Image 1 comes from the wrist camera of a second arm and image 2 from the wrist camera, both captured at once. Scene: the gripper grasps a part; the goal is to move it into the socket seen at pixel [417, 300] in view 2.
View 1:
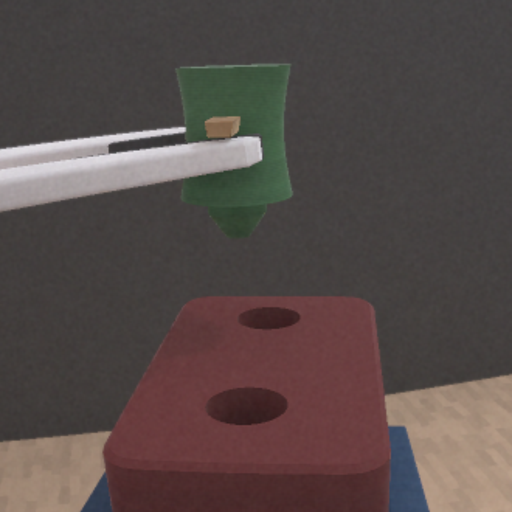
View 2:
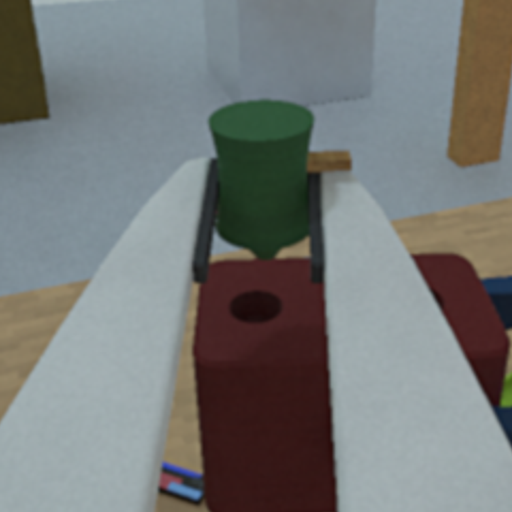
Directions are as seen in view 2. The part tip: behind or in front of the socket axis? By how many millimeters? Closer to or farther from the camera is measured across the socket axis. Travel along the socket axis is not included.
In front, 10.0 mm

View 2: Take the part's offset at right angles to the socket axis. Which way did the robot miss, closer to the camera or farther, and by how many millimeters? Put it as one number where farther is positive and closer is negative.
-10.0 mm
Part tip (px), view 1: [238, 235]
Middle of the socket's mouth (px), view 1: [246, 405]
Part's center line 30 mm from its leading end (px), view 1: [233, 76]
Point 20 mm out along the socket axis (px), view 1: [240, 281]
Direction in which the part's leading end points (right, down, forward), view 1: [0.00, 0.96, 0.28]
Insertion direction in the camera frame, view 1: [0.00, 0.96, 0.28]
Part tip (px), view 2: [265, 254]
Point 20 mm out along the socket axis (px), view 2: [423, 228]
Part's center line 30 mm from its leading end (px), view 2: [261, 128]
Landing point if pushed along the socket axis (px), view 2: [267, 319]
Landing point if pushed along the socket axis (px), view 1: [241, 322]

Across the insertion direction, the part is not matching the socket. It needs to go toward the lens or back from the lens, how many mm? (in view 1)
Toward the lens, 36.1 mm.

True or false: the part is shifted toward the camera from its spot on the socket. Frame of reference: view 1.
False
